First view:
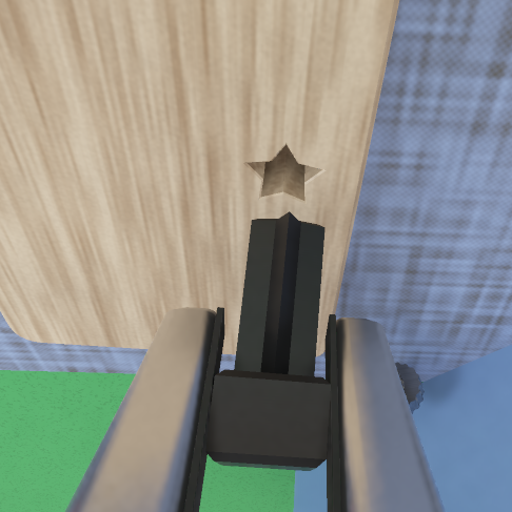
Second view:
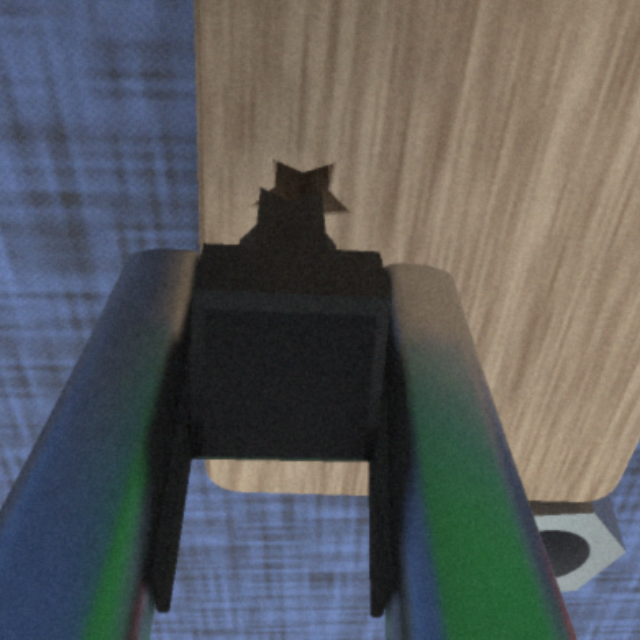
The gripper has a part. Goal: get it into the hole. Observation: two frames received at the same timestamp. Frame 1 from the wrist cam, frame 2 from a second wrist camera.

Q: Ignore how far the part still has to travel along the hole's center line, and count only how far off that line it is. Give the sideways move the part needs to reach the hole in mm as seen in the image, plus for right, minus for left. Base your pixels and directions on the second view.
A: +1 mm

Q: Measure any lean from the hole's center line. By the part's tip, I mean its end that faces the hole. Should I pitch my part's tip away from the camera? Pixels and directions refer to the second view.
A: No.

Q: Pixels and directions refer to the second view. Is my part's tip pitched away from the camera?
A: Yes.

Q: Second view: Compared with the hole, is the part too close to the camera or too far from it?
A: Too close
